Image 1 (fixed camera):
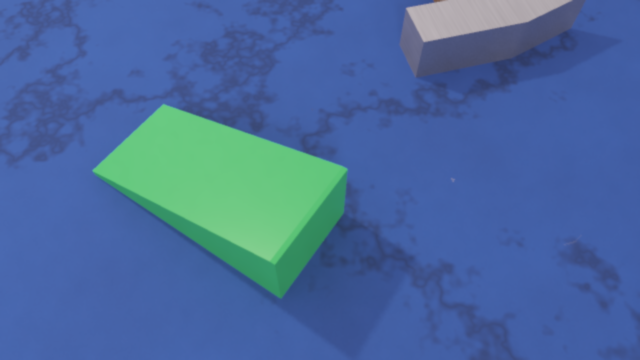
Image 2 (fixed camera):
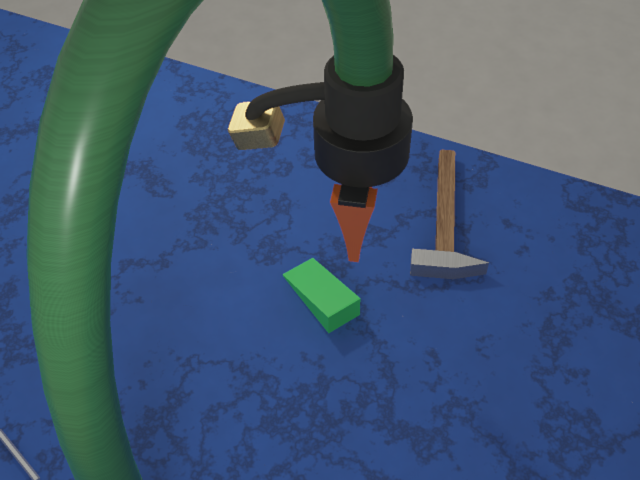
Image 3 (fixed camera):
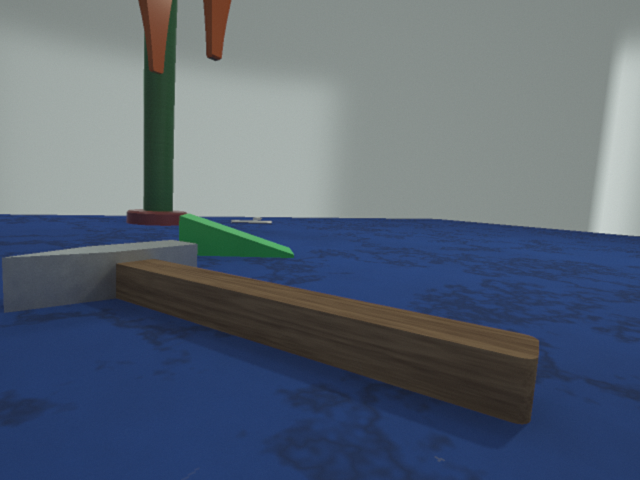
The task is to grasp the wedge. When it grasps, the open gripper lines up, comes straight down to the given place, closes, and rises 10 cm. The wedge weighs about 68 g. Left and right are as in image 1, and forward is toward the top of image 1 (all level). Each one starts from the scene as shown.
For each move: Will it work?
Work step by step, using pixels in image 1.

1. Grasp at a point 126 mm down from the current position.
Open fingertips: [320, 111] and [363, 268]
Their height above the table: 26 mm
Way in: clear.
The fingers overlap it by 7 mm from their tips.
They meet a corner or a slope.
That's too steep for friction to hold.
Answer: No.

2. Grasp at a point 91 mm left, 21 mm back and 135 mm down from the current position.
Open fingertips: [84, 167] and [79, 339]
Their height above the table: 17 mm
Way in: clear.
Between the pads: nothing. They close 24 mm to the side of it.
Answer: No.
